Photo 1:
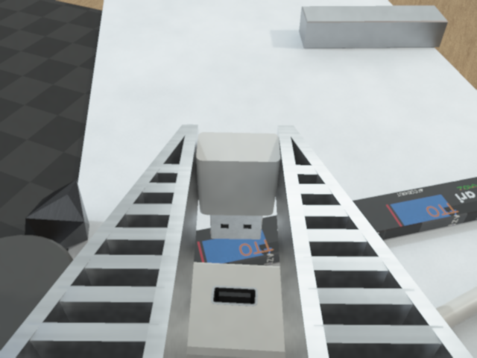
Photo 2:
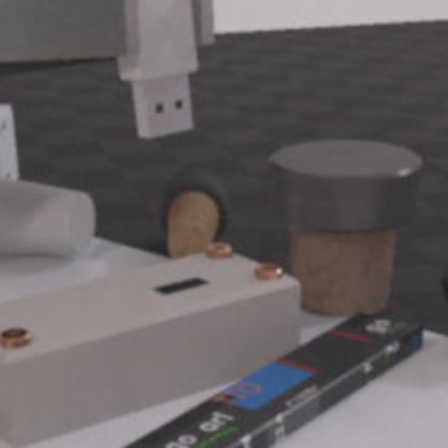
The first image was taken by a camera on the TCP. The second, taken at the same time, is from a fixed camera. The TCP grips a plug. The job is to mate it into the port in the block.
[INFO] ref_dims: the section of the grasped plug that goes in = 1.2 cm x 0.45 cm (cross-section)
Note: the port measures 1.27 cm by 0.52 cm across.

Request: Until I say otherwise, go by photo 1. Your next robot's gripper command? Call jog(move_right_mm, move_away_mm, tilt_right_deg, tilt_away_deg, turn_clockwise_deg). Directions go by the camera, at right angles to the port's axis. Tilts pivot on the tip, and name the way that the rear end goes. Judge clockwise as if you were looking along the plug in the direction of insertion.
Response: jog(-0.2, 3.3, -1, 6, 3)
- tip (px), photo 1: (235, 231)
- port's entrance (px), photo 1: (234, 295)
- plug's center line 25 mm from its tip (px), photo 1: (237, 163)
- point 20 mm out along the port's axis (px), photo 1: (234, 255)
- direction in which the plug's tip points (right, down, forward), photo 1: [-0.02, 0.64, 0.77]
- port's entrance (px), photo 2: (181, 286)
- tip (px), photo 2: (166, 133)
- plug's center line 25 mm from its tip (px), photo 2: (152, 11)
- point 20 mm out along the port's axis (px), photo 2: (178, 200)
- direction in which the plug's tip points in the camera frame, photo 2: [0.10, 0.89, 0.44]
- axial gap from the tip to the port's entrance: 34 mm
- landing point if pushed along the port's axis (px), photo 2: (172, 282)
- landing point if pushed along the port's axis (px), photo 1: (235, 305)
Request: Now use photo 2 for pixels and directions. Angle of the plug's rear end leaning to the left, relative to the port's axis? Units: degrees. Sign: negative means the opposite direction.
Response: +4
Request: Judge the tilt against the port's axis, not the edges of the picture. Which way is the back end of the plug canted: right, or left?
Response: It's canted left.
